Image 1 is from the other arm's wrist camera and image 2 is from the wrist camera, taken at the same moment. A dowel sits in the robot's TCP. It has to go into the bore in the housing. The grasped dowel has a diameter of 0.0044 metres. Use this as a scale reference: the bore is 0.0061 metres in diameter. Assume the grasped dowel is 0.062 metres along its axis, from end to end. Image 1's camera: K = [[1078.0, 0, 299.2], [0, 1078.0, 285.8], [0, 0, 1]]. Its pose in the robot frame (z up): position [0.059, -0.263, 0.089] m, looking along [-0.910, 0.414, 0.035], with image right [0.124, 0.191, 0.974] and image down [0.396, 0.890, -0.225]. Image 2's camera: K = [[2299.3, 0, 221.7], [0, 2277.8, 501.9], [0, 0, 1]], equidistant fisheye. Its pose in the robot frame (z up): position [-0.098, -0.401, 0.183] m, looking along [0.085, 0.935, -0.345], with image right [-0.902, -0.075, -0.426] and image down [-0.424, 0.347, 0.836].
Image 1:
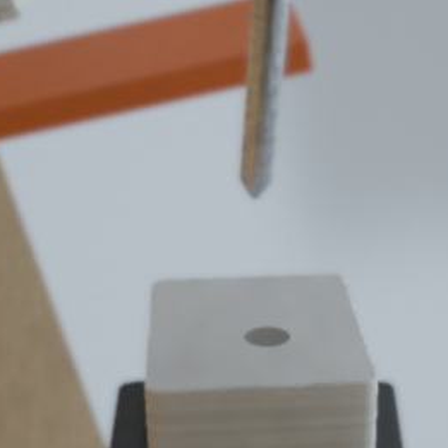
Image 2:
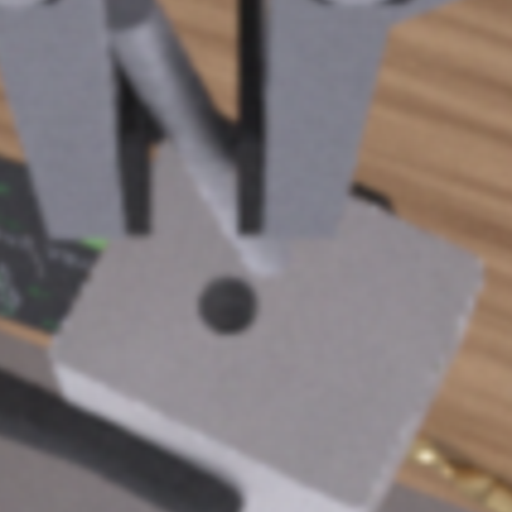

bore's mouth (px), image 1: [267, 336]
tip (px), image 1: [254, 197]
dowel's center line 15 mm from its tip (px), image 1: [263, 89]
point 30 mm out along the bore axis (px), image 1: [265, 118]
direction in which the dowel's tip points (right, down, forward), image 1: [-0.10, 0.85, 0.52]
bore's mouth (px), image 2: [228, 305]
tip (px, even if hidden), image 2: [272, 260]
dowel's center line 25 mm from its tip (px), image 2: [223, 176]
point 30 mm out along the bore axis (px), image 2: [226, 215]
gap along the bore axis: 18 mm
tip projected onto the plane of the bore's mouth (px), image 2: [270, 312]
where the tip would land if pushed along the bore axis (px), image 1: [256, 324]
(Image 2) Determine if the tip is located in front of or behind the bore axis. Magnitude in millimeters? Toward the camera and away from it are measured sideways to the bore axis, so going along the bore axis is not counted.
1 mm in front
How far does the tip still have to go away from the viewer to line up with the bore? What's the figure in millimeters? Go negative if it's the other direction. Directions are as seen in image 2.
1
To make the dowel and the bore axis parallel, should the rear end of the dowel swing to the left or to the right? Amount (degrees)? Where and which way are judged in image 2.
10° right
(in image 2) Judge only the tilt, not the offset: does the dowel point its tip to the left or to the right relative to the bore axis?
right
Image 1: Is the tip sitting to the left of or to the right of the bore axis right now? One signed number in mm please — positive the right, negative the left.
-1
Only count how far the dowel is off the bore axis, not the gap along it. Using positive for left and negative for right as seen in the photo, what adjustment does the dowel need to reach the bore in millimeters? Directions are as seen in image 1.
-1 mm
